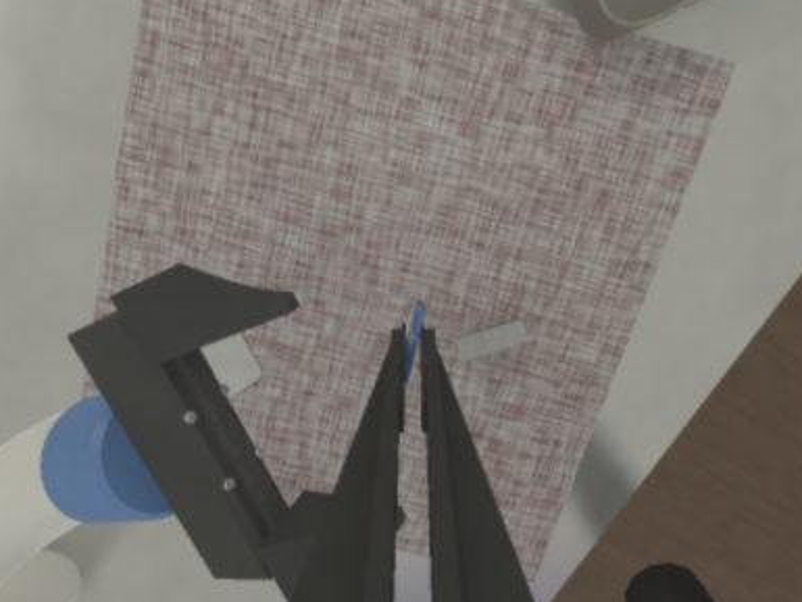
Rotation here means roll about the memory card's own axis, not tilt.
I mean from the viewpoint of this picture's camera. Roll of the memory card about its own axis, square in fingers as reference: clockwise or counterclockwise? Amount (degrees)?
clockwise, 13 deg

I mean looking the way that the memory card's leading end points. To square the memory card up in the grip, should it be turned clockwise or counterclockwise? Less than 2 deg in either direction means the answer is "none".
counterclockwise

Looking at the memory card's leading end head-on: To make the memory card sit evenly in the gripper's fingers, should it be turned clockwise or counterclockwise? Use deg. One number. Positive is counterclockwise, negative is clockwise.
-13
